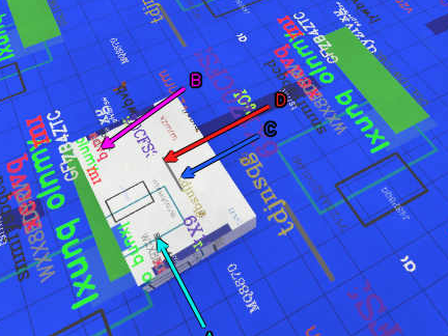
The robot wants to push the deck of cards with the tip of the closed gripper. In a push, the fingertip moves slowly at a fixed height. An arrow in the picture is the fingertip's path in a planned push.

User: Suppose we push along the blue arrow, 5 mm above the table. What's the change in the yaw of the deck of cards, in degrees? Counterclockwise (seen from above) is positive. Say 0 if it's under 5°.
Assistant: 0
